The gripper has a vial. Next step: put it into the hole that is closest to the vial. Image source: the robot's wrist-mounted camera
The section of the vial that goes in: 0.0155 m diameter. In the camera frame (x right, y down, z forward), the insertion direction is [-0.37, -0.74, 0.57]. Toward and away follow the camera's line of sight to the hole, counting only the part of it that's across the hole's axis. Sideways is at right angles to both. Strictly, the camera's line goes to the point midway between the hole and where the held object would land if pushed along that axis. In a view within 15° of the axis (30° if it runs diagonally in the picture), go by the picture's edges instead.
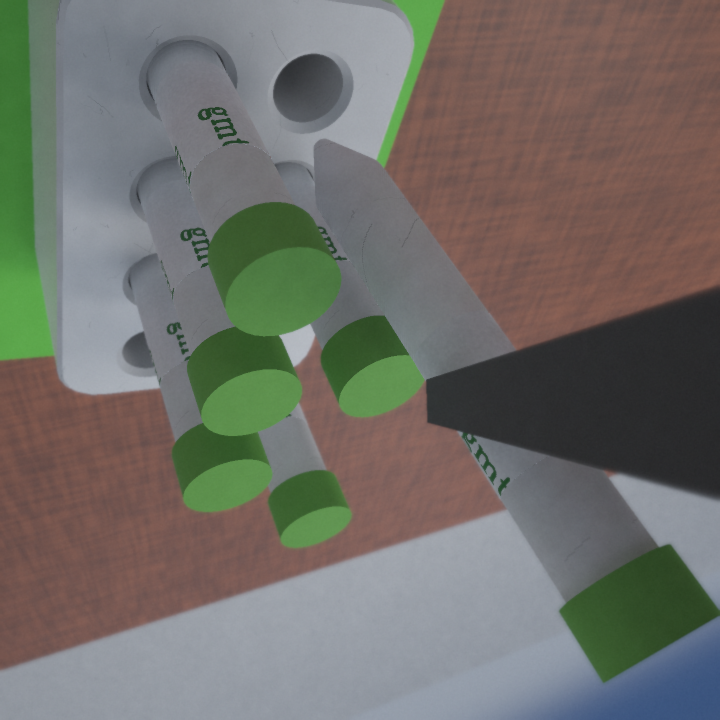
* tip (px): (321, 146)
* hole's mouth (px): (311, 93)
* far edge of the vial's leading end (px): (325, 151)
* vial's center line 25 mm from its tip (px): (375, 225)
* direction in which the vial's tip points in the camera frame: [-0.44, -0.76, 0.48]
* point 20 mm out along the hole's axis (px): (344, 145)
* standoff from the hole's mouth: 14 mm
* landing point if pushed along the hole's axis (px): (300, 110)
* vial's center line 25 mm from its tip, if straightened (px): (366, 221)
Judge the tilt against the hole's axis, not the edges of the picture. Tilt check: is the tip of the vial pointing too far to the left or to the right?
left
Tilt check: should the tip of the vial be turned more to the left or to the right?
right
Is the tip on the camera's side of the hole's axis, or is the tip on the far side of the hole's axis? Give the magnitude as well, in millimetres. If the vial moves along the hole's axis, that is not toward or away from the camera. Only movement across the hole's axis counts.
2 mm to the far side
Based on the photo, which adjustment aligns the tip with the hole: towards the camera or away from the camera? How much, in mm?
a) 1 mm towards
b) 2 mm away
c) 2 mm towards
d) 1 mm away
c
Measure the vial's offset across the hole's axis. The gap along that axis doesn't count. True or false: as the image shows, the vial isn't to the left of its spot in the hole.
False
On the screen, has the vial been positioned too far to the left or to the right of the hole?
It has been positioned too far to the left.
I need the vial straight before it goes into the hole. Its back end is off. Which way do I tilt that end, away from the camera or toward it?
Toward the camera.
